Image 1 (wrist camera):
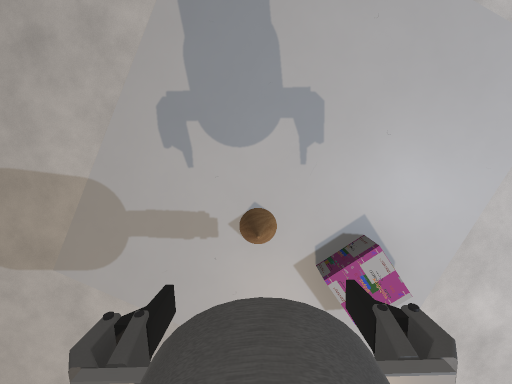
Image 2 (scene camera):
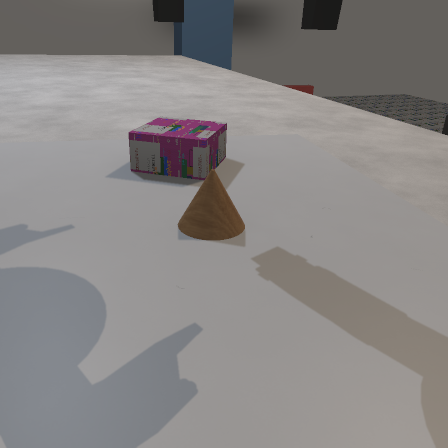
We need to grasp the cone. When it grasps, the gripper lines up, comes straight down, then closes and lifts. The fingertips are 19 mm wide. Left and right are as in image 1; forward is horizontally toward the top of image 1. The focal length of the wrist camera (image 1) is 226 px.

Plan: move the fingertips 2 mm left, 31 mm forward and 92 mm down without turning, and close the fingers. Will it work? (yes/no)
no

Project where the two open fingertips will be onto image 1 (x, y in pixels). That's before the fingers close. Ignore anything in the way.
[203, 215] and [309, 211]

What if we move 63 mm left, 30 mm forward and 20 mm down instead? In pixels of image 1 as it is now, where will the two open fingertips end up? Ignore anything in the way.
[92, 240] and [245, 236]
